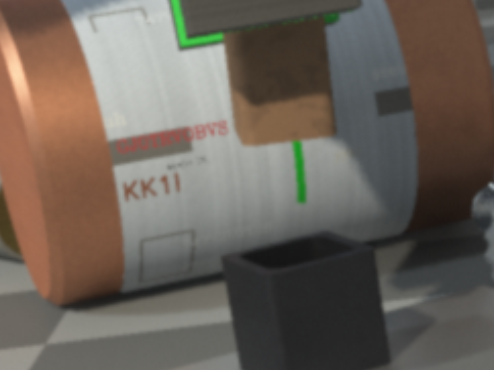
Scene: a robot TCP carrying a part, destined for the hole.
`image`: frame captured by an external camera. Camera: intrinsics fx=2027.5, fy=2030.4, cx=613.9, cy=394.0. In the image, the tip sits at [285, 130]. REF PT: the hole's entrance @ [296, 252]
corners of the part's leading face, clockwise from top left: [233, 125], [325, 114], [339, 135], [243, 147]
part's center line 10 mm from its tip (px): [277, 63]
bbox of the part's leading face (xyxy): [233, 114, 339, 147]
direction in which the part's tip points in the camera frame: [0.06, 0.93, 0.37]
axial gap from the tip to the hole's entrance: 20.3 mm
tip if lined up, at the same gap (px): [275, 121]
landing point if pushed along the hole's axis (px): [306, 264]
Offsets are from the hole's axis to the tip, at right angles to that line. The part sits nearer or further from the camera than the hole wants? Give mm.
Nearer, 8.6 mm.
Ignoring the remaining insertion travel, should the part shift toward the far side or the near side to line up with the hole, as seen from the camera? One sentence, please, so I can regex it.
It should shift toward the far side.
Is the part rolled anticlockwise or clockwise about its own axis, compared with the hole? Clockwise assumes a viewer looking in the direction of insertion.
clockwise
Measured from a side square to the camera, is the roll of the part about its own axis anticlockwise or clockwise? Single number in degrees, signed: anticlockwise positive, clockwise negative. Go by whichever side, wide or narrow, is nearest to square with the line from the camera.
6
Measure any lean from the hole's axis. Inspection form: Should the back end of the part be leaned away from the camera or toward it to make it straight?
The back end should be leaned 4° away from the camera.
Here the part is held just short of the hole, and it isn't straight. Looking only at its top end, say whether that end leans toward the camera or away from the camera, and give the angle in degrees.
Toward the camera, 4°
